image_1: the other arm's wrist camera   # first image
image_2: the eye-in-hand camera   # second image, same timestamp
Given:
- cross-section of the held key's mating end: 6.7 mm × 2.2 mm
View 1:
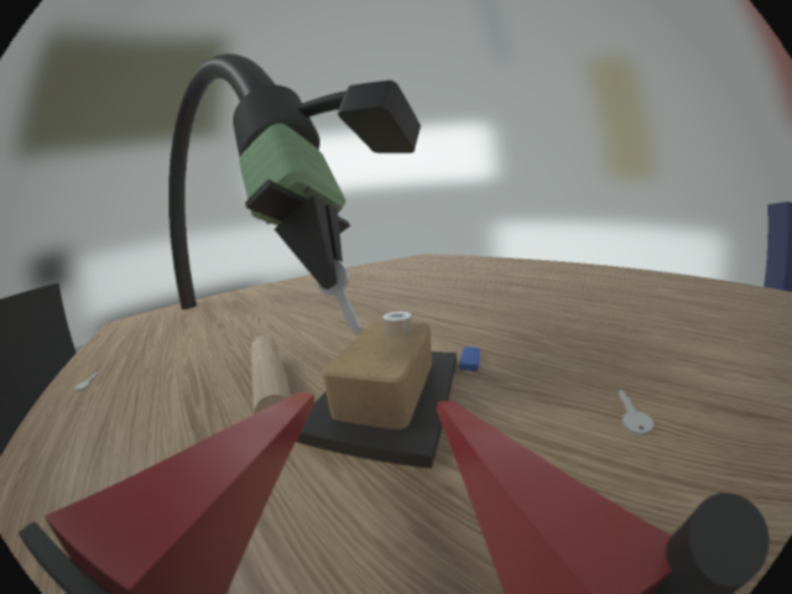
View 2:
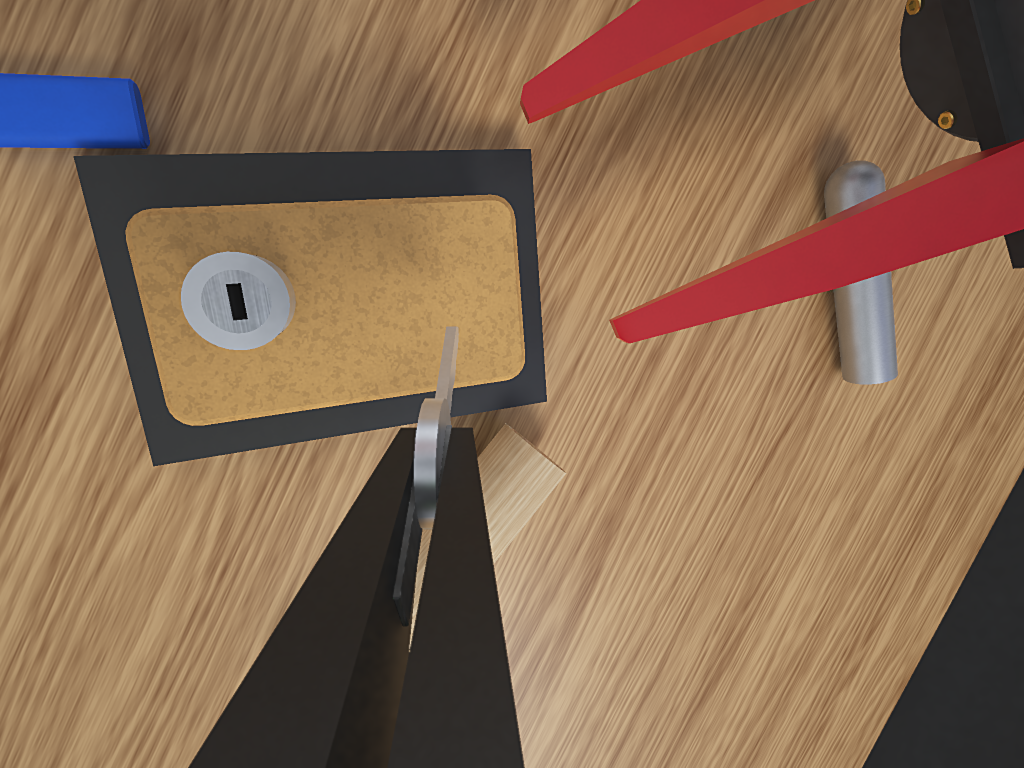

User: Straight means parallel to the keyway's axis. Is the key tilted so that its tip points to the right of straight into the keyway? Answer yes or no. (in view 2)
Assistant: yes
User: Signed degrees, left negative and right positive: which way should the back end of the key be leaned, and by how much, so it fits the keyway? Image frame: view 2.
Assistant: +15°
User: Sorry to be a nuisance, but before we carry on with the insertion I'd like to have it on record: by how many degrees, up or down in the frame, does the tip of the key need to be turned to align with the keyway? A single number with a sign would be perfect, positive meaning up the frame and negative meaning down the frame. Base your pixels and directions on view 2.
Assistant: -30°
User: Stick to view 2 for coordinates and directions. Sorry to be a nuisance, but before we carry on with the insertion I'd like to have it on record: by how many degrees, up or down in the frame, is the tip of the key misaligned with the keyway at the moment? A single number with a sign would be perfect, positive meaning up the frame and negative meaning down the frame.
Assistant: +30°
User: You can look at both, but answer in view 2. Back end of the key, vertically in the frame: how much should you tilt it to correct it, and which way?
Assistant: 30°, up
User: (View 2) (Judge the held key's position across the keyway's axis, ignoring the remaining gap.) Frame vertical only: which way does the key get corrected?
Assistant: Toward the top
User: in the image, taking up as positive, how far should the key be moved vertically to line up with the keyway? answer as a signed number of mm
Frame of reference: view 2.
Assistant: +6.9 mm
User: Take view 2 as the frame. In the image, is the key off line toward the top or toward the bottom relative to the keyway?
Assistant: Toward the bottom
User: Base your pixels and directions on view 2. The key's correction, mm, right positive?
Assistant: -43.7 mm
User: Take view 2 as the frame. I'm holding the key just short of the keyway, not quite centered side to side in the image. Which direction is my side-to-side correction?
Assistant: Leftward.
